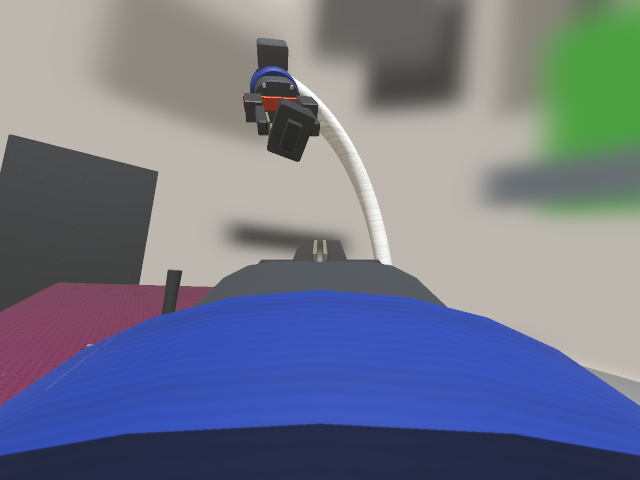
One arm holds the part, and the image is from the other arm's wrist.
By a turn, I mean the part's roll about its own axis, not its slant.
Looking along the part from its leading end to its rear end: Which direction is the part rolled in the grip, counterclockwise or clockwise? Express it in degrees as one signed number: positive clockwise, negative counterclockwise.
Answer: +19

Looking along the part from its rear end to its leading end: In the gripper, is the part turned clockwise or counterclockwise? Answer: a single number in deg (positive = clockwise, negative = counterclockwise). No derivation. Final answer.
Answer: -19

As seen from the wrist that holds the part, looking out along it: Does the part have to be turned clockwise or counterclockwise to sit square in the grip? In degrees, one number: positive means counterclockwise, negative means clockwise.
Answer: -19

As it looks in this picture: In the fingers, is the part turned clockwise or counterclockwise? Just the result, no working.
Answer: Clockwise
